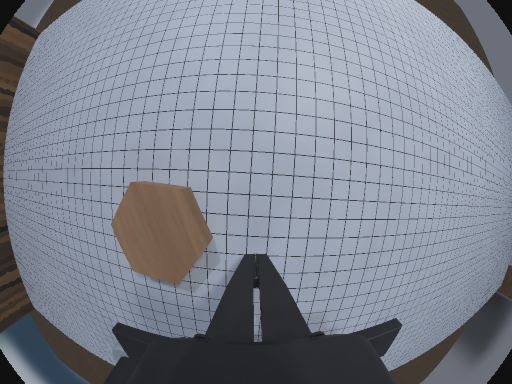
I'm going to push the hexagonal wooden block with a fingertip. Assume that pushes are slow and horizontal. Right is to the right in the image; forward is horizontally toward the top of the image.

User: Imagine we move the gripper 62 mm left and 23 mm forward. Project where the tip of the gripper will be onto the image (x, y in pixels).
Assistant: (176, 227)

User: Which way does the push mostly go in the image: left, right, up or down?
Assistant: left

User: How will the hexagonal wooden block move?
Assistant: It slides, and turns counterclockwise by about 15° (seen from above).
